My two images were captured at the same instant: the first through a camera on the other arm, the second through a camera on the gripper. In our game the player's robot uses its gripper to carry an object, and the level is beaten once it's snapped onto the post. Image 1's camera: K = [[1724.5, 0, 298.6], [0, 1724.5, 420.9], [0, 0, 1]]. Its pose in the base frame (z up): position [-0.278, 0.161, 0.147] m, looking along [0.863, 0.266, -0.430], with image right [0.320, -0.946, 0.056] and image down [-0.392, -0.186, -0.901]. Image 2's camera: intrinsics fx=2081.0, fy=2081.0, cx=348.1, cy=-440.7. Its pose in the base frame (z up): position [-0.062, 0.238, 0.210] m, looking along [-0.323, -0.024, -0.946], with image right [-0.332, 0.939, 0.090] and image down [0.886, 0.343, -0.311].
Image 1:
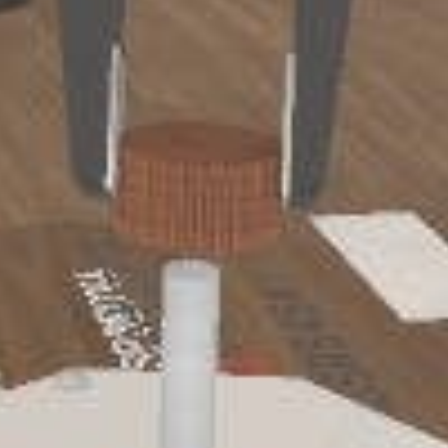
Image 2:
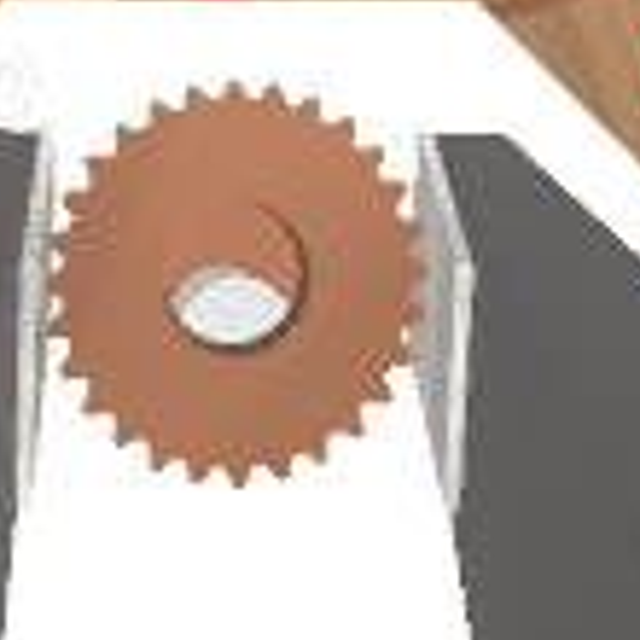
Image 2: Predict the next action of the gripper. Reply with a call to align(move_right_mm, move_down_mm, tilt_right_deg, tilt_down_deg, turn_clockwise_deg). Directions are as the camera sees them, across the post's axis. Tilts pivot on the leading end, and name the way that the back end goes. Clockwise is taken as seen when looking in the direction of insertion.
align(0.8, 4.6, 1, -1, 0)
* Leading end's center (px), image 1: [198, 227]
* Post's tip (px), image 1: [191, 270]
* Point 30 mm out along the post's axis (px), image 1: [198, 66]
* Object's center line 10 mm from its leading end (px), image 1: [201, 158]
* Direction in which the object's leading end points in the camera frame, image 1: [-0.06, 0.91, 0.41]
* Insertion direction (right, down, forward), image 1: [-0.06, 0.90, 0.43]
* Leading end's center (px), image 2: [231, 271]
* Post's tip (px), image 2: [237, 340]
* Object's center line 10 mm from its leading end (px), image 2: [235, 276]
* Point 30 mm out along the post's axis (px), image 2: [259, 364]
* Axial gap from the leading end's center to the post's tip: 8.2 mm
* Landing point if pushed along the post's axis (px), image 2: [227, 269]
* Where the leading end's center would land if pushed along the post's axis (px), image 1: [196, 281]
